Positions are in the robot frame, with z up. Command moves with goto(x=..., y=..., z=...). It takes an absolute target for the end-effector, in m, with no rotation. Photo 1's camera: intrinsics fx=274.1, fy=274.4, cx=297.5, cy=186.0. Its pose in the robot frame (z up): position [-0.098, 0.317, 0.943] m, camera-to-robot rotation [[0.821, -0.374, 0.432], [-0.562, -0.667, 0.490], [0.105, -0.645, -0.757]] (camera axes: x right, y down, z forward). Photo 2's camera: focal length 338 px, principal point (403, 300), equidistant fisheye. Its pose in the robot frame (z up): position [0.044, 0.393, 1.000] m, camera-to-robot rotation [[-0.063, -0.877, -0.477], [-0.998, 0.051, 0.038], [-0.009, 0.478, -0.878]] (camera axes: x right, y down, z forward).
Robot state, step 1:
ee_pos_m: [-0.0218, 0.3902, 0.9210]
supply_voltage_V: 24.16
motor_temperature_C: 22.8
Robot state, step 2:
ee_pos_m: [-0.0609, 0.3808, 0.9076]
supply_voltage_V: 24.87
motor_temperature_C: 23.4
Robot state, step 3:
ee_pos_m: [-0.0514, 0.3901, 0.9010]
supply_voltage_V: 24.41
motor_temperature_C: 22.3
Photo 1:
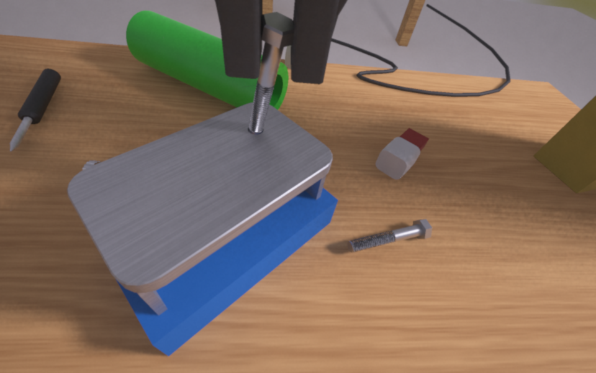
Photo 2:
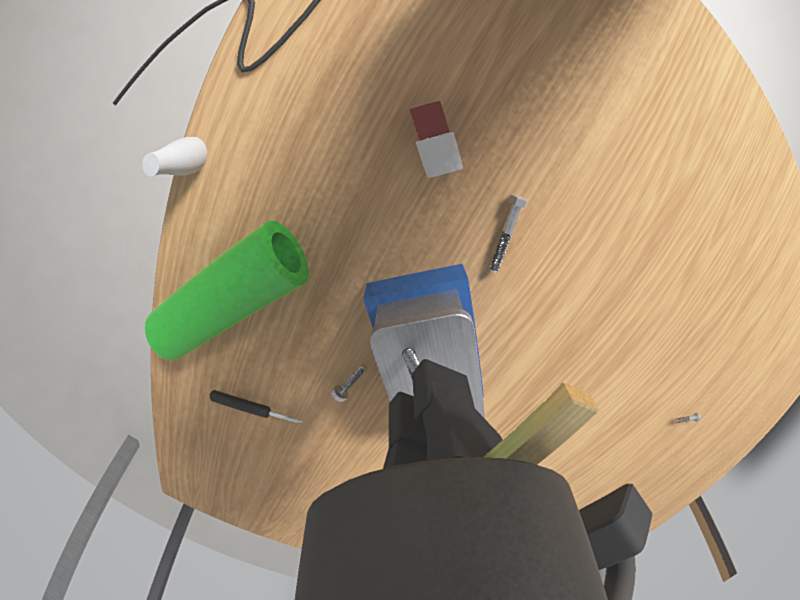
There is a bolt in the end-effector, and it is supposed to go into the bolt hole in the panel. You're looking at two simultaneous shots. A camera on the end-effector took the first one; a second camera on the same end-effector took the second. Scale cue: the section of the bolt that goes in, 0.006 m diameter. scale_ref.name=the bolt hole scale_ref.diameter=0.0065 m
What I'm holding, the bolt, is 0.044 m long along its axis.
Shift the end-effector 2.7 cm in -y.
goto(x=-0.0514, y=0.3631, z=0.9010)
